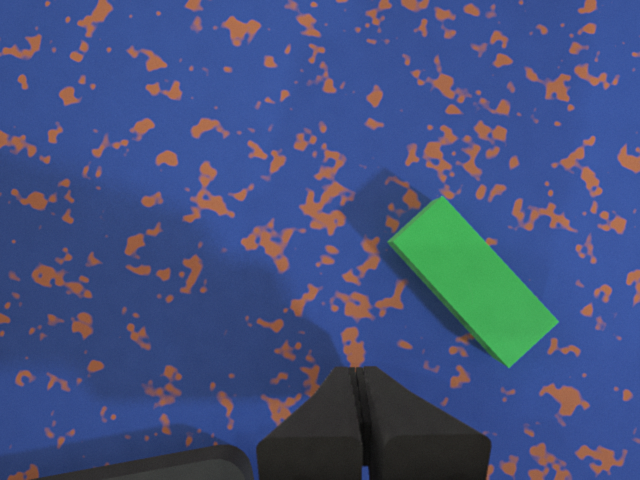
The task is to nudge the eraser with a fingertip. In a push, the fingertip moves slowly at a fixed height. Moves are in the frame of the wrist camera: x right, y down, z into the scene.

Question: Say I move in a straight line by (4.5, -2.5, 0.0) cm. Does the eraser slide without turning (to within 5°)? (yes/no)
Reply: no
